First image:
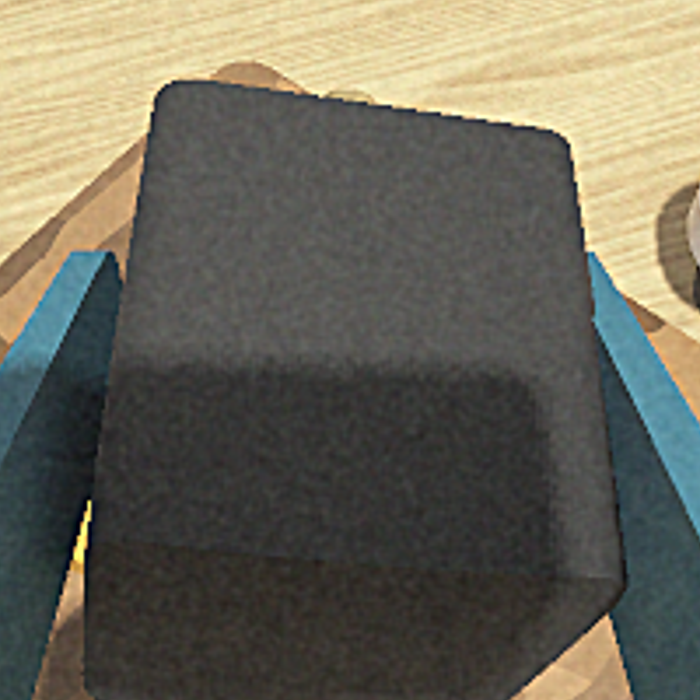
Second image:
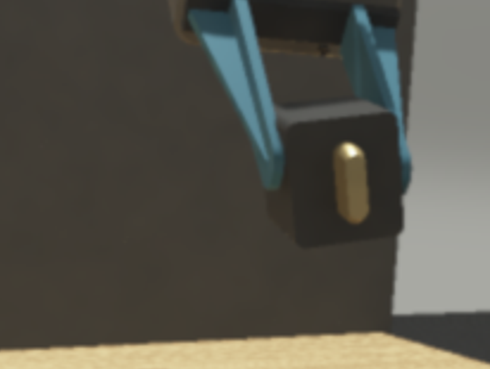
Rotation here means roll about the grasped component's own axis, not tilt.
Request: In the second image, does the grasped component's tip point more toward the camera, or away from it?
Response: Toward
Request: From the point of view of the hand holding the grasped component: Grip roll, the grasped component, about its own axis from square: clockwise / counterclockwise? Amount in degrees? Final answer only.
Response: 10.4 degrees clockwise
